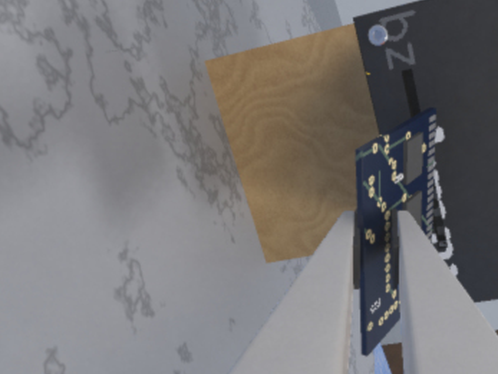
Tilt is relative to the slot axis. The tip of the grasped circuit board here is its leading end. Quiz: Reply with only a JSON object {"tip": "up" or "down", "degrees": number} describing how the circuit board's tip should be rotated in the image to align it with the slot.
{"tip": "down", "degrees": 6}
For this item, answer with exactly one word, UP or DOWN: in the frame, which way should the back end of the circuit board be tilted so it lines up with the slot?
UP
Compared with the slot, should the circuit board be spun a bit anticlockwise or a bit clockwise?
anticlockwise
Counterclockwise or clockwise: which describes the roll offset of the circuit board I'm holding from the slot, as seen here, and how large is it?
Clockwise, 14°.
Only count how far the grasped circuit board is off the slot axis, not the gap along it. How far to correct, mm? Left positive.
2.2 mm
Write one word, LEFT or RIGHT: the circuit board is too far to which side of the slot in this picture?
RIGHT
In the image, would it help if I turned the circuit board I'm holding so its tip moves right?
No
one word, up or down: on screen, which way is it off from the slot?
down
